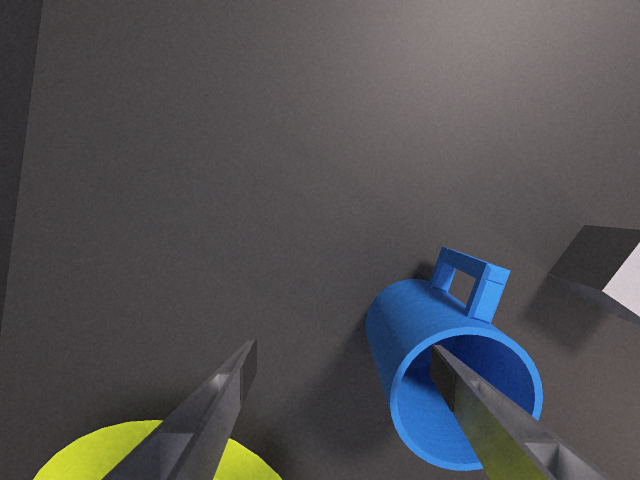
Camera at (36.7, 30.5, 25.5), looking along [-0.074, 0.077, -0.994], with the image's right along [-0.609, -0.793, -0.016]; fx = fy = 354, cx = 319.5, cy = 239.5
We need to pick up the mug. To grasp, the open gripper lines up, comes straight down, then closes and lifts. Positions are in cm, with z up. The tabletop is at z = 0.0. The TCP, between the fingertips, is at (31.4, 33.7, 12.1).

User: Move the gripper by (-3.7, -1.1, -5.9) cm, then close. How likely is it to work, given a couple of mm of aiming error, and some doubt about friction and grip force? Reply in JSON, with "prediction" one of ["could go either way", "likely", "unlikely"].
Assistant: {"prediction": "likely"}

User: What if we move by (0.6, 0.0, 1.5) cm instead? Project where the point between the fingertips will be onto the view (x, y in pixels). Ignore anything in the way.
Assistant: (335, 364)

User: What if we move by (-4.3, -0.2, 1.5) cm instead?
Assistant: (420, 463)

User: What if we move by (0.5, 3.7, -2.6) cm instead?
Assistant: (271, 371)

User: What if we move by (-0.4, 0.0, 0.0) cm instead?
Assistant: (349, 366)

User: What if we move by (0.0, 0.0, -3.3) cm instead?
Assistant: (340, 328)

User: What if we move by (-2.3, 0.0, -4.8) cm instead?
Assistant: (365, 352)

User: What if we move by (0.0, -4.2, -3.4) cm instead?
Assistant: (410, 275)

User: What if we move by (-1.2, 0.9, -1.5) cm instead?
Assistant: (341, 377)
